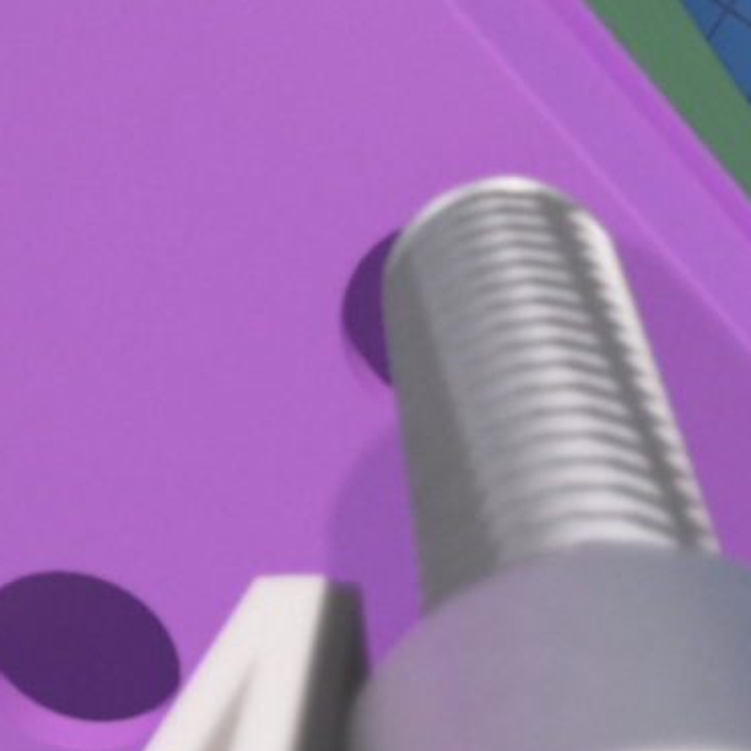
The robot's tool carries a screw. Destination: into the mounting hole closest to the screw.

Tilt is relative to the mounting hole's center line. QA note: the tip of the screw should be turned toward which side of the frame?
Right
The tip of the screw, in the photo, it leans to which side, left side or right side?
left
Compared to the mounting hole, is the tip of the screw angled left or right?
Left.
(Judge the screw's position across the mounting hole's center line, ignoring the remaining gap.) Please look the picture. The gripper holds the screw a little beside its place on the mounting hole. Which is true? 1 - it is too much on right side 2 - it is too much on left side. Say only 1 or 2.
1
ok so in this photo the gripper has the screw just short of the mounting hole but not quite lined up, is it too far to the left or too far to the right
too far to the right
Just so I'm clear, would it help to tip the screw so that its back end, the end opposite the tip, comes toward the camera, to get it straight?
Yes
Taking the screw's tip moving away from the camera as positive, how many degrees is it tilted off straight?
-3°
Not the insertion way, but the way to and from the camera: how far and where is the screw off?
7.4 mm too close to the camera
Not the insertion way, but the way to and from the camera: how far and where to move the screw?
7.4 mm farther from the camera
